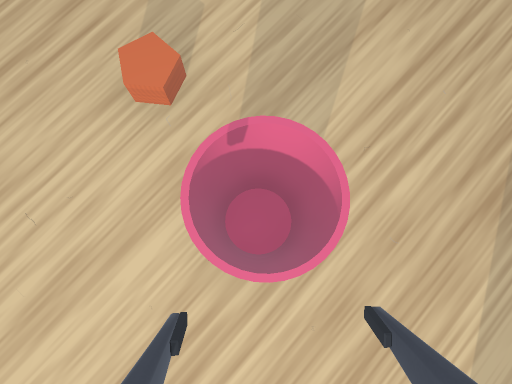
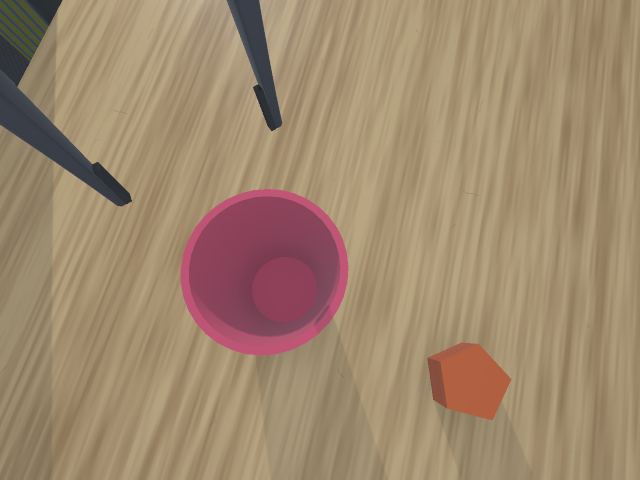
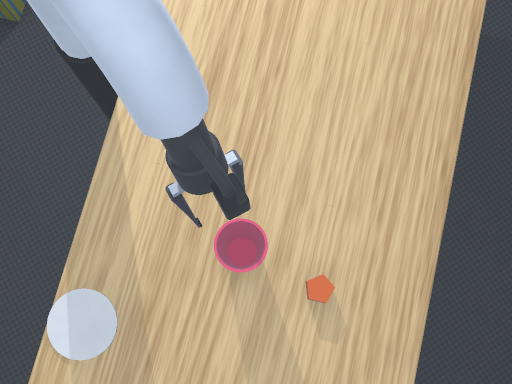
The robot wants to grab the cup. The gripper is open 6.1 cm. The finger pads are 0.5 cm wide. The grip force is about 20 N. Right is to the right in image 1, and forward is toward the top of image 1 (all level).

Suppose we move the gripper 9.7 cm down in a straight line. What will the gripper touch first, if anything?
Nothing
